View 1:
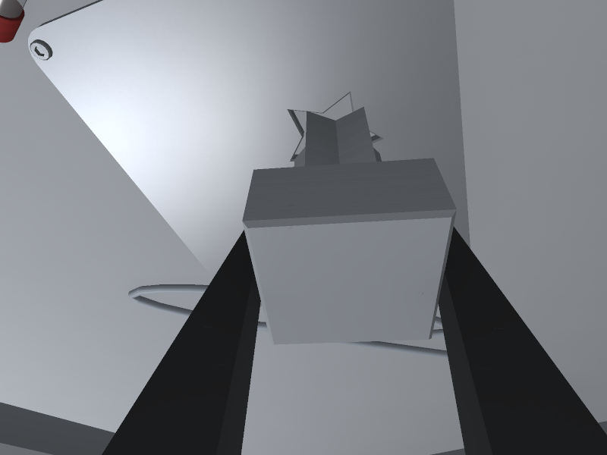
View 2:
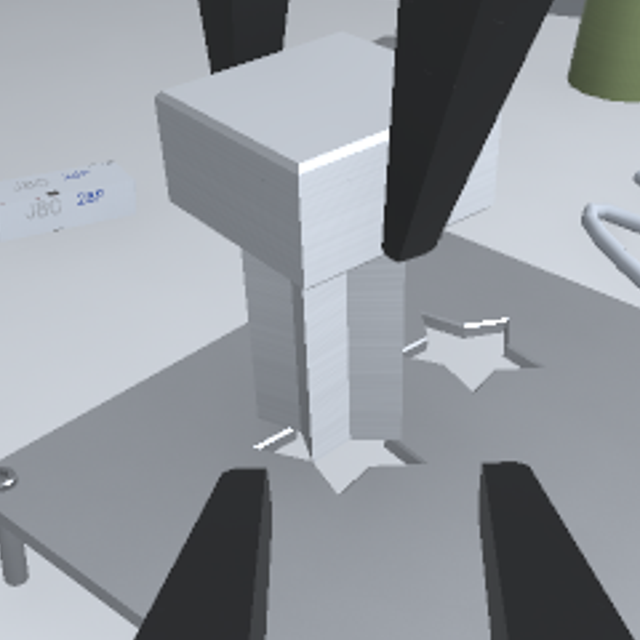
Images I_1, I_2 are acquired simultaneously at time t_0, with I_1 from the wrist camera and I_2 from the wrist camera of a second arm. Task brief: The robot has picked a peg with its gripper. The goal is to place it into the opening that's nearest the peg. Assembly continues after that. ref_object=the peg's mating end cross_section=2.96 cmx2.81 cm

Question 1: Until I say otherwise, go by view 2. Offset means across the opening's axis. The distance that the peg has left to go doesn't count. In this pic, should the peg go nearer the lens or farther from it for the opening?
Nearer

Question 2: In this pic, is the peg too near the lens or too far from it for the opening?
Too far

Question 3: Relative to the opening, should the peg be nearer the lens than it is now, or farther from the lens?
Nearer

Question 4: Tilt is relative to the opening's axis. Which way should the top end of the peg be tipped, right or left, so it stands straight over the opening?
It should be tipped right.

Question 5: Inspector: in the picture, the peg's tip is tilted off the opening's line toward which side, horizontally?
Right

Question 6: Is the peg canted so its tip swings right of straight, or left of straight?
Right

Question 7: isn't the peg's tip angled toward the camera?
no

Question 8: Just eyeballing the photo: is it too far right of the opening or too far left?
It's too far left.

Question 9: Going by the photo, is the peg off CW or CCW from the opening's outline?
It's off 14° CW.

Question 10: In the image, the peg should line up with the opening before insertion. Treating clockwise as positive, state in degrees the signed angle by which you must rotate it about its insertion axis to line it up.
-14°

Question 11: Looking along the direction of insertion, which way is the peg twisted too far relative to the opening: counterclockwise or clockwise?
clockwise
